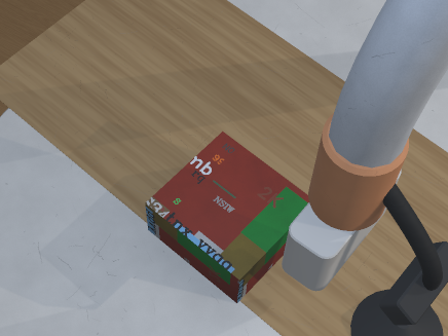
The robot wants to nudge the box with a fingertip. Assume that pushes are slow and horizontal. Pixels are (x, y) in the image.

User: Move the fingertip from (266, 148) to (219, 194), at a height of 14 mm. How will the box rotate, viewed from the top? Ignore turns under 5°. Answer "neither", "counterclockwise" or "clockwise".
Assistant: counterclockwise
